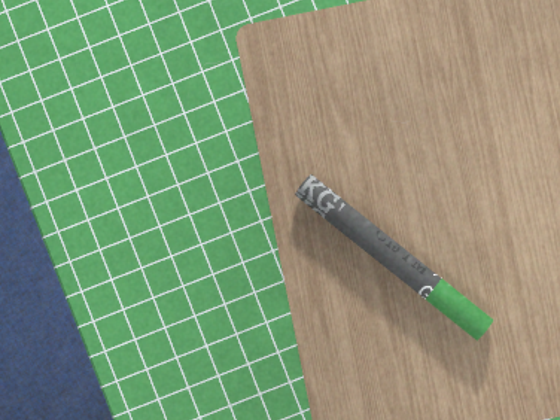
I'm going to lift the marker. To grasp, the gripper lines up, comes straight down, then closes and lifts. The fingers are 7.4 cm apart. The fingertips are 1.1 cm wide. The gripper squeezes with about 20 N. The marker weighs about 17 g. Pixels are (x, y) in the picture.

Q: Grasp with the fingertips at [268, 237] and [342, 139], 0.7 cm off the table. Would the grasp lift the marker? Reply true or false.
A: true
